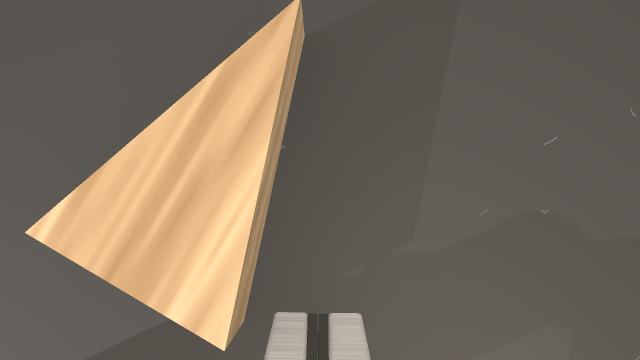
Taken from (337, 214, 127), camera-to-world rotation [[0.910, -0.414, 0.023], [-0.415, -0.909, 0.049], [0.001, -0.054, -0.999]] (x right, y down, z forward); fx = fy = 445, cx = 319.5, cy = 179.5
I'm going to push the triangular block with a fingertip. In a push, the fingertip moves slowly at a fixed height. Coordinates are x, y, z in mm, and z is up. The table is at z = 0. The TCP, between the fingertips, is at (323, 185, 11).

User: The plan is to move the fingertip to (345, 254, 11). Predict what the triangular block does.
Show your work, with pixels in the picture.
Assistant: The push goes from (317, 328) to (283, 52).
In the picture, it goes mostly up.
The center of mass is at (199, 191).
The push's line passes right of the center of mass.
Pushing up, right of the center of mass, turns it counterclockwise.
Answer: It slides, and turns counterclockwise by about 10° (seen from above).
